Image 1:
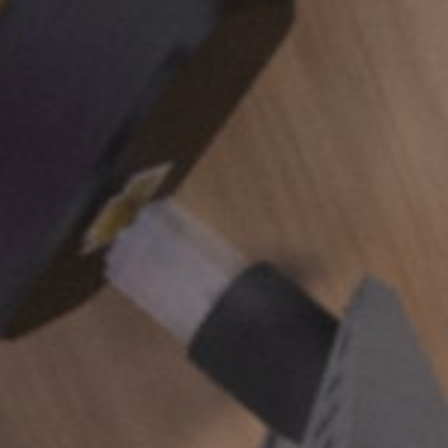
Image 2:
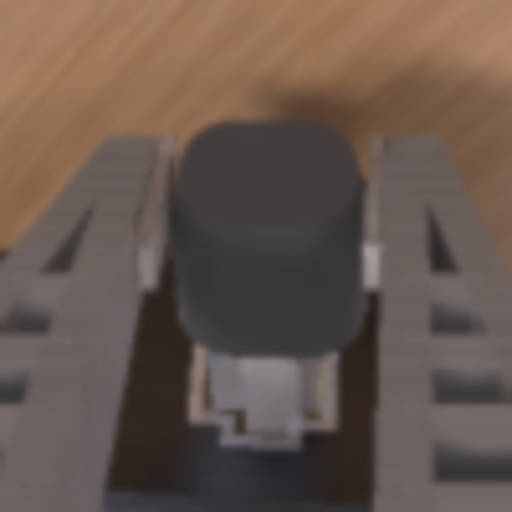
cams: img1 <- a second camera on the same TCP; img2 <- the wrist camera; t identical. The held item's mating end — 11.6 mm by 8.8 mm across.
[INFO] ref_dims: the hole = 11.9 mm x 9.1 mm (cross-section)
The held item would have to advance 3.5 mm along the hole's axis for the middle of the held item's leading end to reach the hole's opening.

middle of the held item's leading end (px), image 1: [136, 234]
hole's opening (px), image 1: [126, 208]
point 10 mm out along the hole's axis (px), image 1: [182, 260]
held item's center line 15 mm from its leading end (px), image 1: [224, 308]
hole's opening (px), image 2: [264, 384]
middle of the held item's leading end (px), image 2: [275, 381]
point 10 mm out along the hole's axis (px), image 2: [270, 333]
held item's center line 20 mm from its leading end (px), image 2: [272, 273]
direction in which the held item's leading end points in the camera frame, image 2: [-0.05, 0.60, 0.80]
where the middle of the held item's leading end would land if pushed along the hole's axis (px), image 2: [273, 398]
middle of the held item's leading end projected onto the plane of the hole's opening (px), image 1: [116, 216]

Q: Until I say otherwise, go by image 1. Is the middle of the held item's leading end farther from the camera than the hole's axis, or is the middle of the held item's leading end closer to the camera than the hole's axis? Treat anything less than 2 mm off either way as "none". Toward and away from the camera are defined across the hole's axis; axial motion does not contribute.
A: none

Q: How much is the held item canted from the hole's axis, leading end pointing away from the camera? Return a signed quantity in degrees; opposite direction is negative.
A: 3.9

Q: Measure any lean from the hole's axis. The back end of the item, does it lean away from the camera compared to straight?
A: No

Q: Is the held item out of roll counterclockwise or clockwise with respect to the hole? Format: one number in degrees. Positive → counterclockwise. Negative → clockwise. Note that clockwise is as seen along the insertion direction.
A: -0.2

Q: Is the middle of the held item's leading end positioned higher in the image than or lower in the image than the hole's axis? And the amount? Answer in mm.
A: 1.6 mm lower

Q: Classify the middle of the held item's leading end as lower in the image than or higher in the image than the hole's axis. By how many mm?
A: 1.6 mm lower

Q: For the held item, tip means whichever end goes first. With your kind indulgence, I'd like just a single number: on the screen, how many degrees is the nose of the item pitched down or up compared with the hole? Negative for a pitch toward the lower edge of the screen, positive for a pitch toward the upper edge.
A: -3.2°

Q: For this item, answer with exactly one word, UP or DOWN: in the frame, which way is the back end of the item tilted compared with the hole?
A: UP

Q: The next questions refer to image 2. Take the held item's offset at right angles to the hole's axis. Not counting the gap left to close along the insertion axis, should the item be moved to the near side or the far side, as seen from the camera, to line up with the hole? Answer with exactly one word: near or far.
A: far

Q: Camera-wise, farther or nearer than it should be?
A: Nearer

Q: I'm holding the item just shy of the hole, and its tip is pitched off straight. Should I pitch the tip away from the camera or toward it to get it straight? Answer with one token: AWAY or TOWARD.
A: TOWARD
